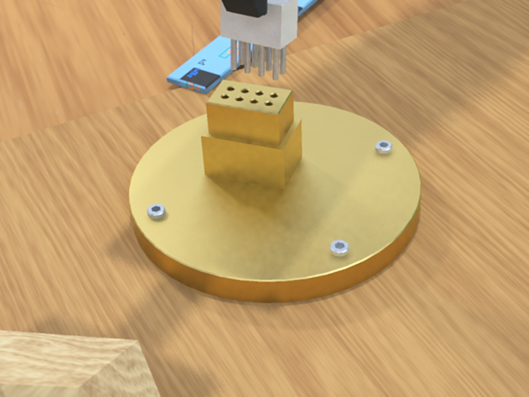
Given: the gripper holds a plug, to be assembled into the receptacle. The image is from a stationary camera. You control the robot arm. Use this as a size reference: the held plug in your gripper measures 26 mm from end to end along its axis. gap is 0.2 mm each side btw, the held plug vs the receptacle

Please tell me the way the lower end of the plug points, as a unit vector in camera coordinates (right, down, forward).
[-0.02, 0.86, 0.52]
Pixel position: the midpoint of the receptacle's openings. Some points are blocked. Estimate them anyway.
(249, 95)
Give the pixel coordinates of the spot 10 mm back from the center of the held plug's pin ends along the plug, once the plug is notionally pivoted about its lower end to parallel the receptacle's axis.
(256, 43)
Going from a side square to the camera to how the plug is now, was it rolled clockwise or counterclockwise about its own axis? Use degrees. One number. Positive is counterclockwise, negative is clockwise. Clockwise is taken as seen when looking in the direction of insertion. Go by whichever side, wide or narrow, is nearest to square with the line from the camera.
-28
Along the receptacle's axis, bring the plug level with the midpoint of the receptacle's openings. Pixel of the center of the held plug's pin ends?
(259, 93)
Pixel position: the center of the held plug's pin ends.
(258, 71)
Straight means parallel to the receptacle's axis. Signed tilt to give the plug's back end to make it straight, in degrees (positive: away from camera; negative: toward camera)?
-7°
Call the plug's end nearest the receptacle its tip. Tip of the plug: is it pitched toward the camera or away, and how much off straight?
Toward, 7°
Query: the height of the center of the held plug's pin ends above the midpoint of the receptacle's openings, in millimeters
8.6
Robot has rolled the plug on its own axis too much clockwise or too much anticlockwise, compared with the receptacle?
clockwise
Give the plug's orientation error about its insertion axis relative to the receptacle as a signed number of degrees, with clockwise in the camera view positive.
8°
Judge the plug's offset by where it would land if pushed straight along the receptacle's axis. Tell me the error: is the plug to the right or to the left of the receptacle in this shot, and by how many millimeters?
To the right, 3.2 millimeters
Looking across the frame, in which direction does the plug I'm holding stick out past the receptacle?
To the right.
